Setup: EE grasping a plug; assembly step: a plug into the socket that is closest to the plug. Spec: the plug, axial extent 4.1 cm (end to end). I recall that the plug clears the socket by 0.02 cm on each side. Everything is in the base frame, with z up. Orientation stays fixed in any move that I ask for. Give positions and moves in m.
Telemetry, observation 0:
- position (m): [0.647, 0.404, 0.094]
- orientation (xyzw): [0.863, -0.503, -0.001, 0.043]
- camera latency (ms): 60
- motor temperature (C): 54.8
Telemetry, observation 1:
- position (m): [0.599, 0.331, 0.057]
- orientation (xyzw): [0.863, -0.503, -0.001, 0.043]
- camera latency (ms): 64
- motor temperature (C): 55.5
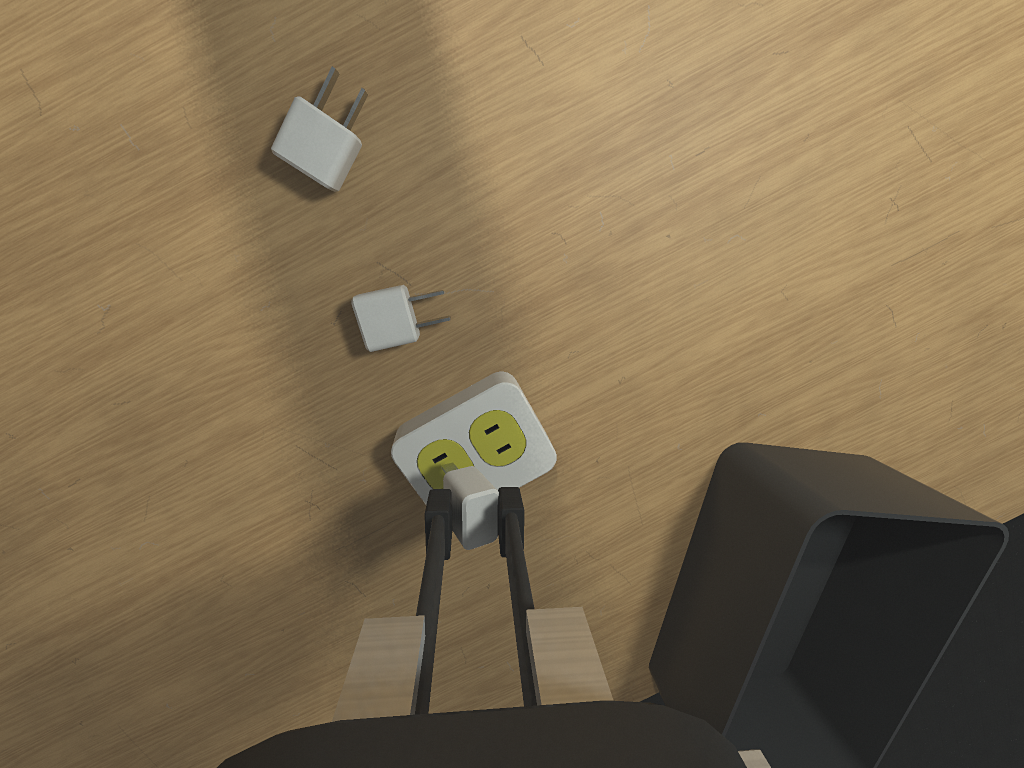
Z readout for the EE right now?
0.057 m
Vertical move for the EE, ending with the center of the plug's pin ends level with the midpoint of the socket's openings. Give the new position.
[0.599, 0.331, 0.049]
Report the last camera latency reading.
64 ms
